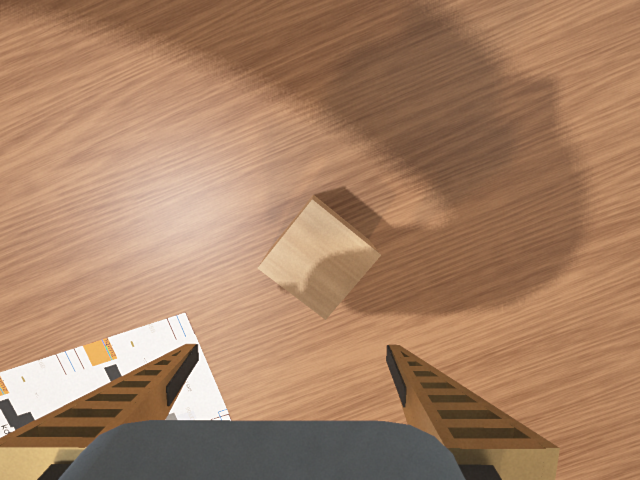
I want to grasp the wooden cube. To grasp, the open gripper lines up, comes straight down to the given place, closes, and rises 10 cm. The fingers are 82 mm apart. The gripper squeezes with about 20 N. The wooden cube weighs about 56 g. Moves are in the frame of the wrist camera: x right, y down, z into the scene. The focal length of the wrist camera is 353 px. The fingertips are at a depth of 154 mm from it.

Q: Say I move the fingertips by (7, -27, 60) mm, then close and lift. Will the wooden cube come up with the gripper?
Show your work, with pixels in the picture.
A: Open fingertips: (244, 276) and (378, 277)
Their height above the table: 15 mm
Way in: clear.
The fingers overlap it by 30 mm from their tips.
They meet a corner or a slope.
That's too steep for friction to hold.
Answer: No

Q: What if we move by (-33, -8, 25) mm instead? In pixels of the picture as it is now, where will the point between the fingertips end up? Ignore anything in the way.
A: (231, 320)

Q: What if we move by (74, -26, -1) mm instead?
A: (461, 292)

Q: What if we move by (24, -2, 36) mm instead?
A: (341, 327)

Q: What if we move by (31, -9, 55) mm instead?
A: (352, 308)
